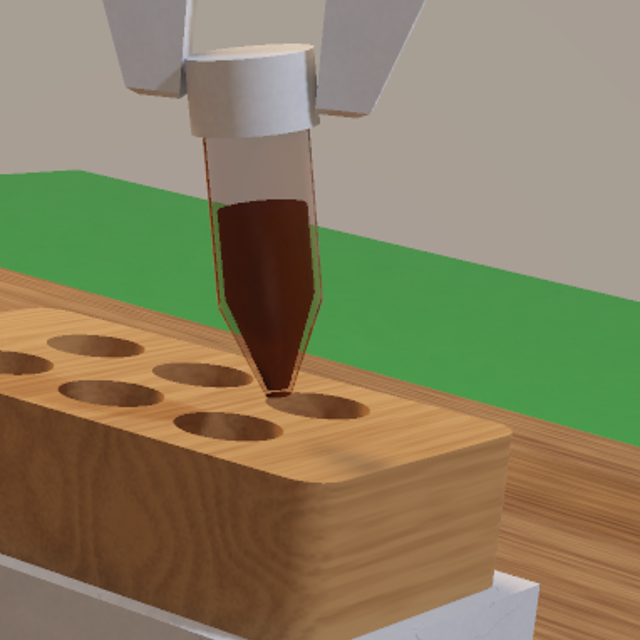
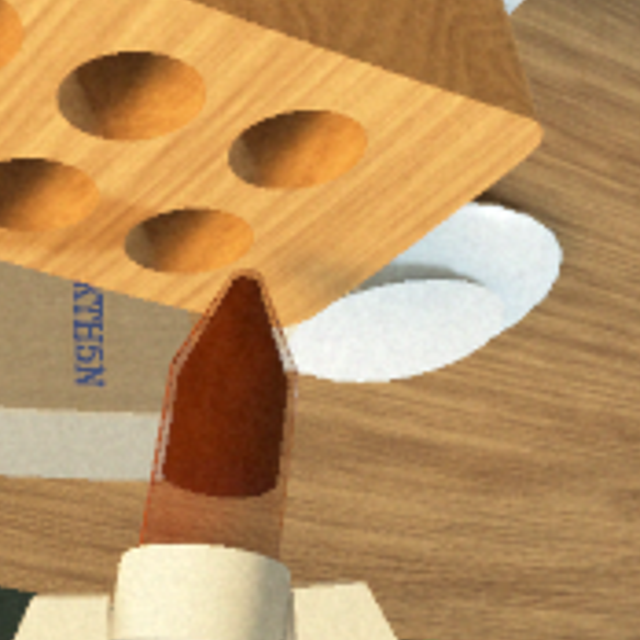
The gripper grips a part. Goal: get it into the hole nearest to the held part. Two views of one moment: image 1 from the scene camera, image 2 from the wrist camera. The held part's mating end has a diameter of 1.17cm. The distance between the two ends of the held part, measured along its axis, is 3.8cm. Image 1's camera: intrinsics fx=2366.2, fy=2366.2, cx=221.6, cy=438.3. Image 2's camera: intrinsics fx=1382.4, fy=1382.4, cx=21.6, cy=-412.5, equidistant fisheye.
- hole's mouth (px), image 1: x=228, y=426
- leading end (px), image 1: x=278, y=394
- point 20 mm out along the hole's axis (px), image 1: x=245, y=250
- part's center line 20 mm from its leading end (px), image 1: x=263, y=217
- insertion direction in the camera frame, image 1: [-0.09, 0.96, 0.25]
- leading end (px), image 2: x=246, y=275
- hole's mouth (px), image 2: x=188, y=242
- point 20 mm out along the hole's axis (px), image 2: x=200, y=427
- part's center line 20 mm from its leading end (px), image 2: x=221, y=466
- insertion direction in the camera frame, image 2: [0.02, -0.52, 0.85]
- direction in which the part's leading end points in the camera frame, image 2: [0.20, -0.53, 0.82]
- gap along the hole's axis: 4.2 mm
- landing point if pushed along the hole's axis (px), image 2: x=243, y=238
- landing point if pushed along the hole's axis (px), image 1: x=274, y=431
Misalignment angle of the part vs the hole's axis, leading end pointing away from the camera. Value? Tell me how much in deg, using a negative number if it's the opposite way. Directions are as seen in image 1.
0
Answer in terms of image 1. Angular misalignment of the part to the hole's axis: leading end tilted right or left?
right
